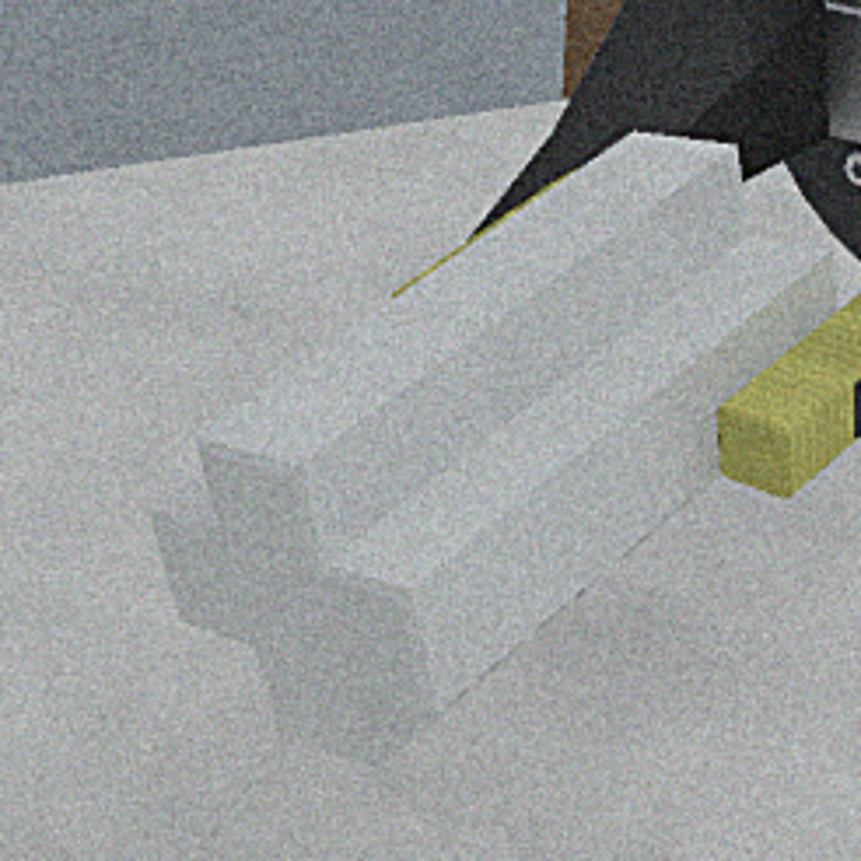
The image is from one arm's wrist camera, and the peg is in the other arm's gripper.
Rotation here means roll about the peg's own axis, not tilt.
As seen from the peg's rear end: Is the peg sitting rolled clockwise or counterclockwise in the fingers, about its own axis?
Clockwise
